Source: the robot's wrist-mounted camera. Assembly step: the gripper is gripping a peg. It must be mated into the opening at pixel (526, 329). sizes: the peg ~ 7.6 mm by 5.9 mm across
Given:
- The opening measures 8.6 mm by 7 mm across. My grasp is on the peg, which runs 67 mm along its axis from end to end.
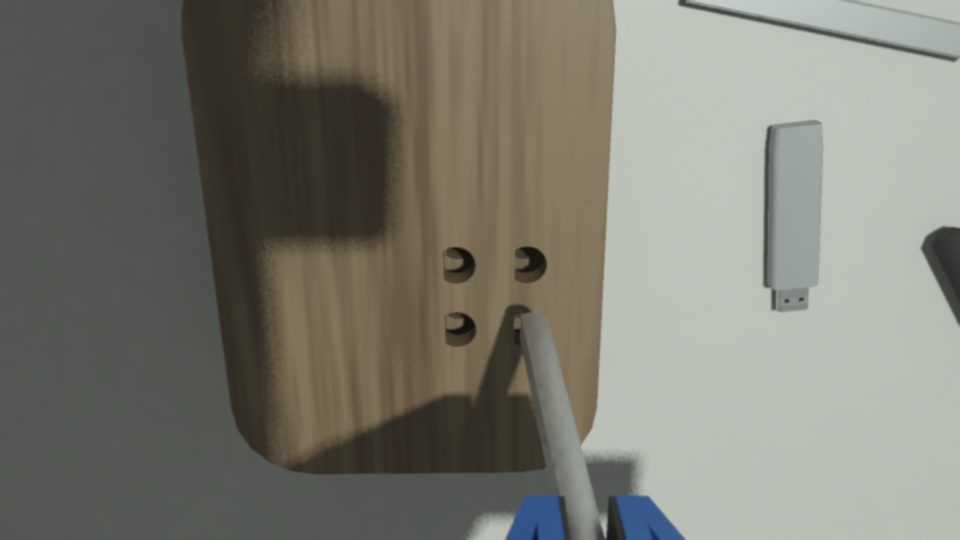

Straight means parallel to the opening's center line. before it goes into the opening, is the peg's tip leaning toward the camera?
yes
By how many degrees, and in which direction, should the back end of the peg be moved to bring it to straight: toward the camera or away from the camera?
8.8°, toward the camera
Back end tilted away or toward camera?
away
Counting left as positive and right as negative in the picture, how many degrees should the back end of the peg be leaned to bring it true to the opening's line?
3.3°
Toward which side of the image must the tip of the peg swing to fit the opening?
Right
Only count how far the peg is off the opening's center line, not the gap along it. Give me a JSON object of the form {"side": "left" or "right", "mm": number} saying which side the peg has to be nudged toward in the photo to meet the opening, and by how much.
{"side": "left", "mm": 1.0}
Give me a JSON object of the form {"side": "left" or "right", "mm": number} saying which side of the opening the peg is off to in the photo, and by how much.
{"side": "right", "mm": 1.0}
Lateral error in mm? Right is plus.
1.0 mm
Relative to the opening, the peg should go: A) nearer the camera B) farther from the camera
B
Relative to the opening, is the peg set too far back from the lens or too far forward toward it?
Too far forward toward the lens, 6.0 mm.
